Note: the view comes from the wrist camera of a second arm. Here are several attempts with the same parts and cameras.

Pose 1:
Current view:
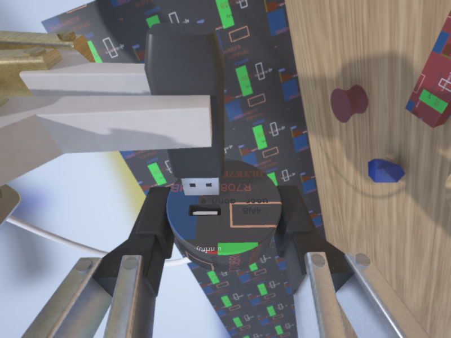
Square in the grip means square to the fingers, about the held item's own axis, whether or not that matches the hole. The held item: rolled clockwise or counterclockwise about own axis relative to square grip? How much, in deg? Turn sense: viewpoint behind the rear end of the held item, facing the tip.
0.0 degrees
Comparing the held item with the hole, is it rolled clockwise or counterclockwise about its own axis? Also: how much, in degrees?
0.0 degrees
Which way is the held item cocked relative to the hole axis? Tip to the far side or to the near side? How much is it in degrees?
0.0 degrees
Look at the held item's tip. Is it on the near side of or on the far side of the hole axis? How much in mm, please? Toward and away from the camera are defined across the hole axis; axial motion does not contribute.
0.0 mm
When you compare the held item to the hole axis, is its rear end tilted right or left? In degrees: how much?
0.0 degrees
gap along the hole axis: 12.6 mm

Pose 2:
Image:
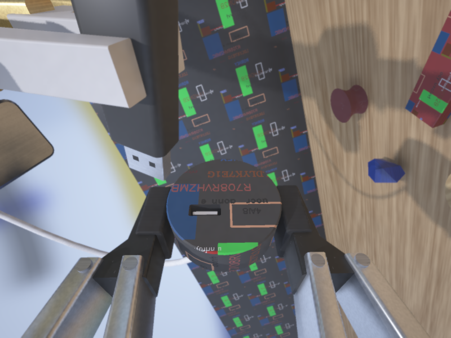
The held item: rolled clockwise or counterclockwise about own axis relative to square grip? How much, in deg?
0.2 degrees counterclockwise
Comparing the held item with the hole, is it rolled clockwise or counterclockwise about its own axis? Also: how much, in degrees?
21.1 degrees clockwise
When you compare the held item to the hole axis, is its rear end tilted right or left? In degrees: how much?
8.2 degrees right
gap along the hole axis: 24.6 mm

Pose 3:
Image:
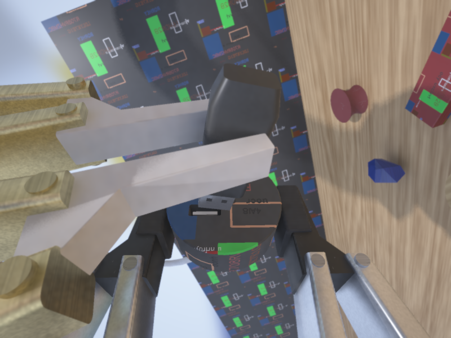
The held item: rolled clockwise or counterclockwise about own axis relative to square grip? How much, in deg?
17.3 degrees clockwise
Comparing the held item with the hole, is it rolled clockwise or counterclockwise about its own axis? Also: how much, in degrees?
0.7 degrees clockwise
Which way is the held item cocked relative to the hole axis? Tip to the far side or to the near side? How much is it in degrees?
2.8 degrees to the far side
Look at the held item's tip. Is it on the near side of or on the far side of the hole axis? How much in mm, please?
1.5 mm to the near side
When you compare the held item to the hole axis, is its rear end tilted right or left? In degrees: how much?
11.0 degrees right
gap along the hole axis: 5.6 mm

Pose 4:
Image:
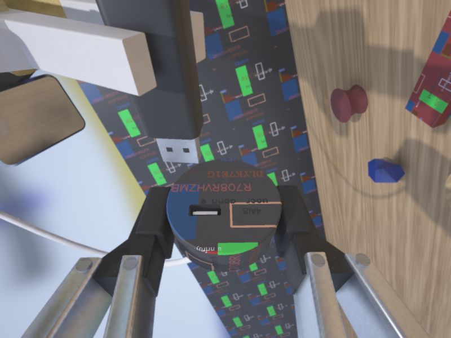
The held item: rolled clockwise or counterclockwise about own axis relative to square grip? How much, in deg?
22.9 degrees counterclockwise
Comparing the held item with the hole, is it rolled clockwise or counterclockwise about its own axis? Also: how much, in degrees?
6.6 degrees clockwise
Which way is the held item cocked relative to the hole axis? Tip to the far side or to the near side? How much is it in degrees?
0.4 degrees to the near side
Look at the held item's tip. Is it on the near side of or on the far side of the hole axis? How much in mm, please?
6.6 mm to the far side
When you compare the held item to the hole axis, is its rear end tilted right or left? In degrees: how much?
1.7 degrees left
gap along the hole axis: 23.1 mm
